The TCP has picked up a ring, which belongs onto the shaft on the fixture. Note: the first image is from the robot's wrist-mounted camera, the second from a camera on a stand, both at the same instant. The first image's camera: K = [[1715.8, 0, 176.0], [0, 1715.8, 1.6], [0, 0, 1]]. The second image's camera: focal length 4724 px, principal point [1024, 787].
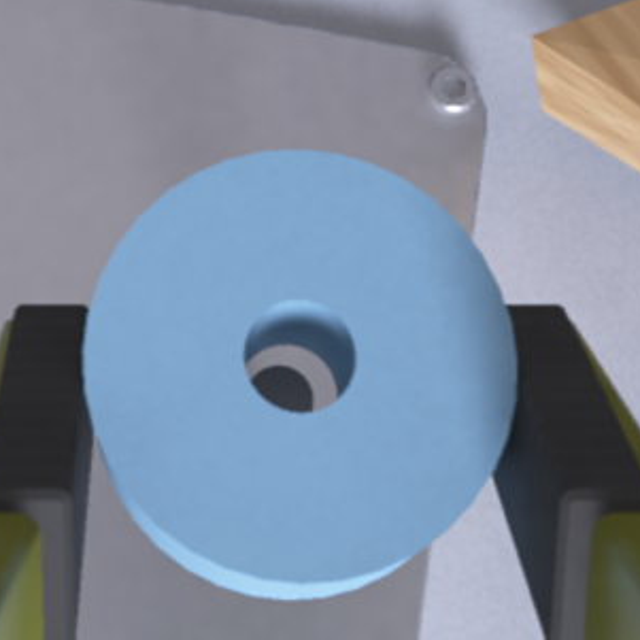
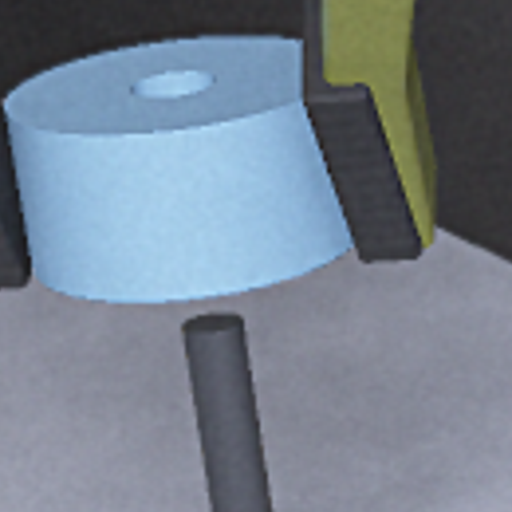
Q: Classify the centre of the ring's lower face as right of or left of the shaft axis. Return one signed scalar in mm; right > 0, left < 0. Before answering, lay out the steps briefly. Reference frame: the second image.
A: Leading end at [199, 248], shaft at [212, 322]
Gap along the axis ≈ 7.9 mm
Pushed straight on, it lands at [211, 326]
Its miss has a component of 1.0 px left
Scale that way ≈ 10.43 px/mm
Offset = 1.0 / 10.43 = 0.1 mm
Answer: -0.1

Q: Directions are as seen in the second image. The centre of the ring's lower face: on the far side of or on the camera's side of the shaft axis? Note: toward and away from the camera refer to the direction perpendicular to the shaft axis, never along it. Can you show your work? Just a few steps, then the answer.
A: Leading end at [199, 248], shaft at [212, 322]
Gap along the axis ≈ 7.9 mm
Pushed straight on, it lands at [211, 326]
Its miss has a component of 3.3 px towards the camera
Scale that way ≈ 3.22 px/mm
Offset = 3.3 / 3.22 = 1.0 mm
Answer: Camera's side

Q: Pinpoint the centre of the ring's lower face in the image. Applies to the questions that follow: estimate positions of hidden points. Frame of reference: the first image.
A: [286, 395]

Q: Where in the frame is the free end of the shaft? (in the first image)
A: [279, 399]

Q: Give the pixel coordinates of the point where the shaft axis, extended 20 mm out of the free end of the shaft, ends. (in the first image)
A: [294, 353]

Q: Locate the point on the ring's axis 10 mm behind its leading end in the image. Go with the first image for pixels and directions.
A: [294, 372]

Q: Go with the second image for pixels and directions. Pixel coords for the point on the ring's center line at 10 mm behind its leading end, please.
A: [183, 149]

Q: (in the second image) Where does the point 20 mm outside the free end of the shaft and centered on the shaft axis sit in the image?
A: [180, 124]

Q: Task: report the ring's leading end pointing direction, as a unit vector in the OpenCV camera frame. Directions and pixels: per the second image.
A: [0.08, 0.90, 0.42]

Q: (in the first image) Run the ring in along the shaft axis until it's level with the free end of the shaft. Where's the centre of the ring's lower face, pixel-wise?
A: [281, 411]
